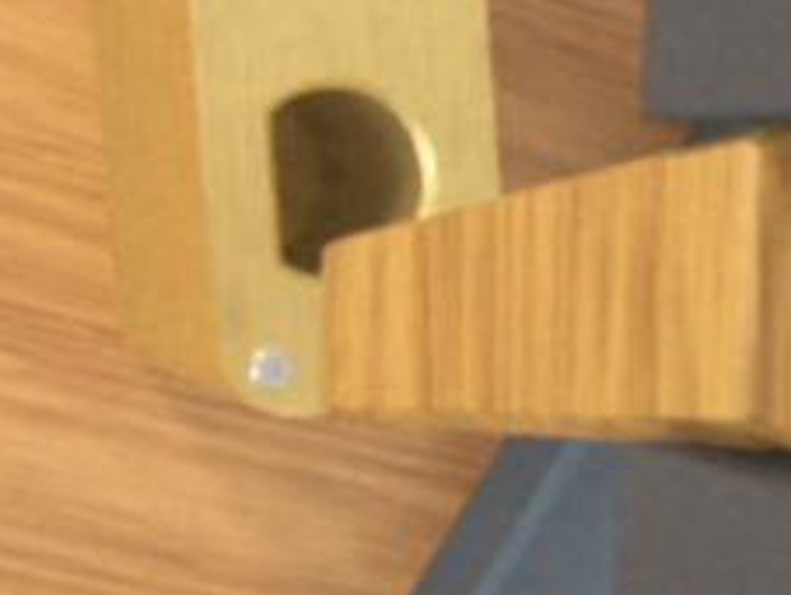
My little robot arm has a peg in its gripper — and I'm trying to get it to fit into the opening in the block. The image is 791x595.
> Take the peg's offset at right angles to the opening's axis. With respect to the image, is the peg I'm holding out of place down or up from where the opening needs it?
down
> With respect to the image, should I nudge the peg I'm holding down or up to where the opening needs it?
up
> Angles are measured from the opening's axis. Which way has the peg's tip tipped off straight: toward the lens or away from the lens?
Away from the lens, by 6°.
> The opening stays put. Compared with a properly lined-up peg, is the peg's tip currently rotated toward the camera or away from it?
The tip is rotated 6° away from the camera.
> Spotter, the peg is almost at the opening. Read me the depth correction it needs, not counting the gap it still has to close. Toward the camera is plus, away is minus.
-3 mm
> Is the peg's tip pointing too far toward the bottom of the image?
Yes
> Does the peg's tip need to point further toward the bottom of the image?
No
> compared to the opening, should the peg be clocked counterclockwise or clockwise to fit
counterclockwise
